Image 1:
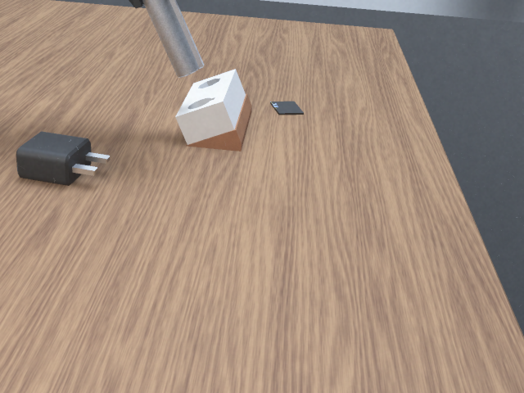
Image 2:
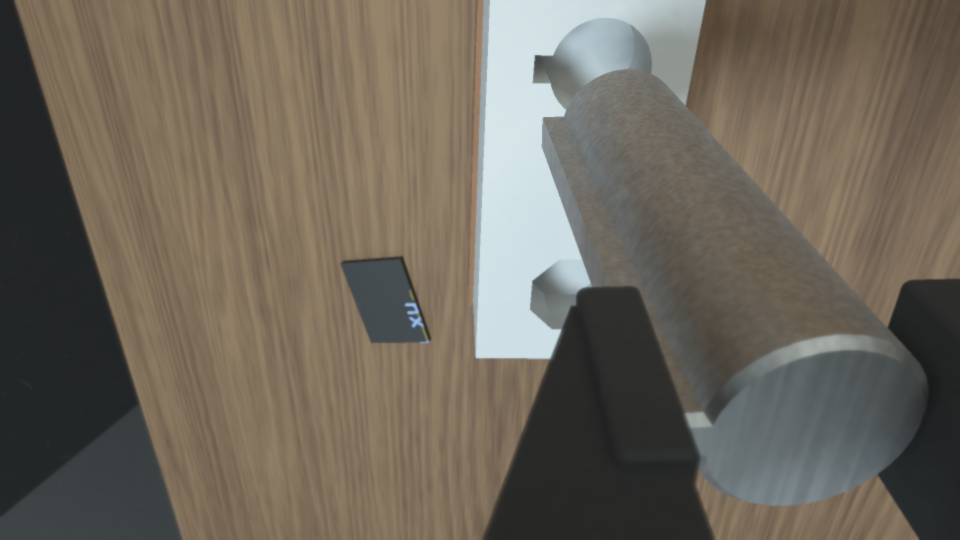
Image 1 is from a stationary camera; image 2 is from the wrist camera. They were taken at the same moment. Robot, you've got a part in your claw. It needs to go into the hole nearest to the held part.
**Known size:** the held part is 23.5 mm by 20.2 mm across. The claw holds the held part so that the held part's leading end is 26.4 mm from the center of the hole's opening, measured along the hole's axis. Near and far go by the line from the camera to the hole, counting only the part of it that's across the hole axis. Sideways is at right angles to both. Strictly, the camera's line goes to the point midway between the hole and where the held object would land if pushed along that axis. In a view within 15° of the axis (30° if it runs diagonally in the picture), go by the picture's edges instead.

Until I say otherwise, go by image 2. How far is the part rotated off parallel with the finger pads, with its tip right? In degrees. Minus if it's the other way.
-4
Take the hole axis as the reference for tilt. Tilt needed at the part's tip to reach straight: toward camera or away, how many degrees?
Away, 2°
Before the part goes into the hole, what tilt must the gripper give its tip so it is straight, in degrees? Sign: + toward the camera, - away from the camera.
-2°
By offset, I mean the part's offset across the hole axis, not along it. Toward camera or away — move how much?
0.7 mm toward the camera.
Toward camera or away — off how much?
0.7 mm away from the camera.
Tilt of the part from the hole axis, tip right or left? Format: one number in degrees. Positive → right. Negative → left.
-1
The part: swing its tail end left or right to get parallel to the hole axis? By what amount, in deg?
Left, 1°
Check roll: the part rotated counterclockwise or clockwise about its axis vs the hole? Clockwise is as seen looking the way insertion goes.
Counterclockwise
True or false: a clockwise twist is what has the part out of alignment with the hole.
False
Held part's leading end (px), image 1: (189, 72)
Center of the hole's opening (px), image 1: (199, 103)
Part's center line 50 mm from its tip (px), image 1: (162, 13)
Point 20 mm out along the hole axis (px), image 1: (190, 81)
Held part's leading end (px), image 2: (619, 126)
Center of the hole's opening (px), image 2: (600, 71)
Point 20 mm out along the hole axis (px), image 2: (621, 103)
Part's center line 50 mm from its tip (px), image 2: (724, 293)
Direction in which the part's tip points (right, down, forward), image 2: [-0.07, -0.54, 0.84]
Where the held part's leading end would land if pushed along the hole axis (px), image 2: (592, 80)
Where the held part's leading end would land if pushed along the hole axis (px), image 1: (201, 102)
